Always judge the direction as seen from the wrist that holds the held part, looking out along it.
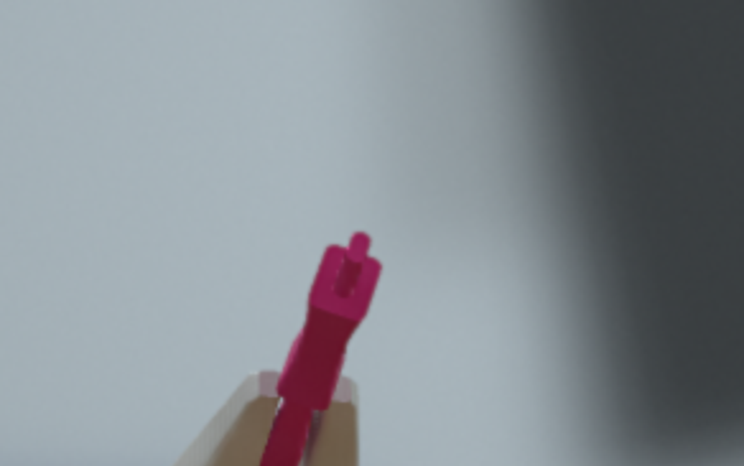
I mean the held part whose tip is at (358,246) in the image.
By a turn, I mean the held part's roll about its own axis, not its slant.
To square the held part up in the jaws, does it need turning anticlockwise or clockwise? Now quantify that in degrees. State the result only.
Clockwise, 17°
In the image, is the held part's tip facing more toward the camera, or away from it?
Toward
